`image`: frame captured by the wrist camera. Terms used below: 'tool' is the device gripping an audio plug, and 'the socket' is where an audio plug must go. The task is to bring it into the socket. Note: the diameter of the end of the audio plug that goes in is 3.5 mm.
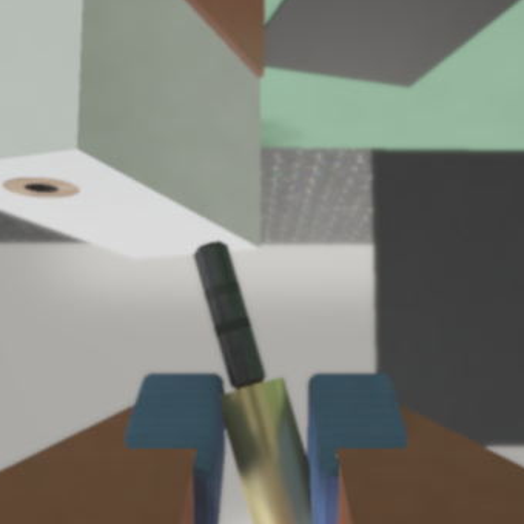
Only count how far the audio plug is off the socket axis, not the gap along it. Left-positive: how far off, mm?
-17.6 mm

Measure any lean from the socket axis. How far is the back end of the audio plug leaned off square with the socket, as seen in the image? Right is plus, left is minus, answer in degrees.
16°

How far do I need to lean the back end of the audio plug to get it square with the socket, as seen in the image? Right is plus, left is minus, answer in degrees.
-16°

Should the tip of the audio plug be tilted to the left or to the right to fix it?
The tip should be tilted to the right.

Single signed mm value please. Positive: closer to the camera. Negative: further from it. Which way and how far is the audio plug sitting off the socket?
21.3
